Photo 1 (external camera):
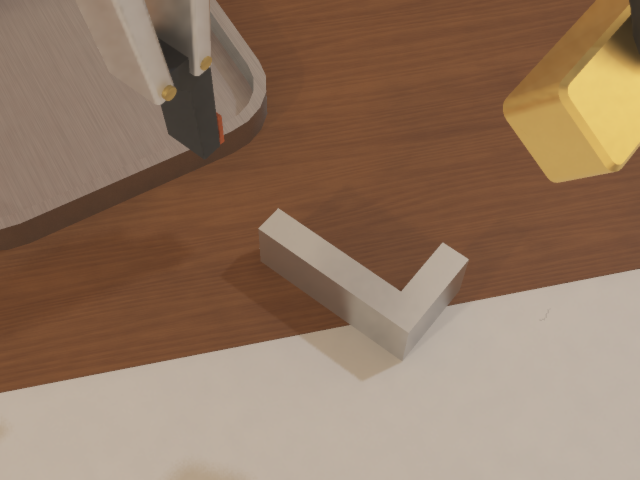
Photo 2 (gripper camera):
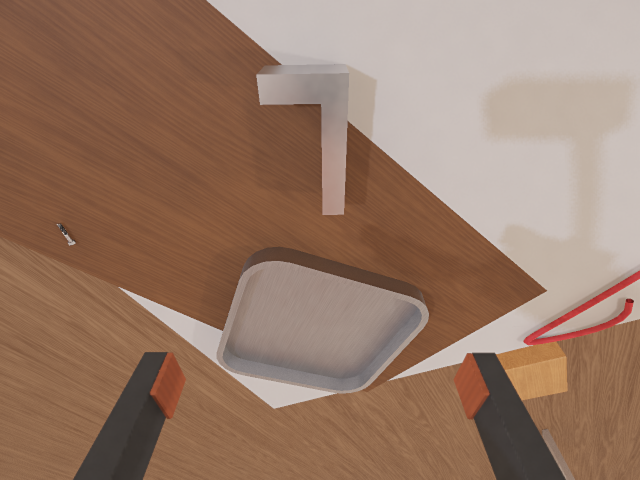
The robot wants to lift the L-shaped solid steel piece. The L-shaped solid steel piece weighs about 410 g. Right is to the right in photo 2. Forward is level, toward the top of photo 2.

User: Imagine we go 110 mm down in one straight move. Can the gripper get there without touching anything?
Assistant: Yes.
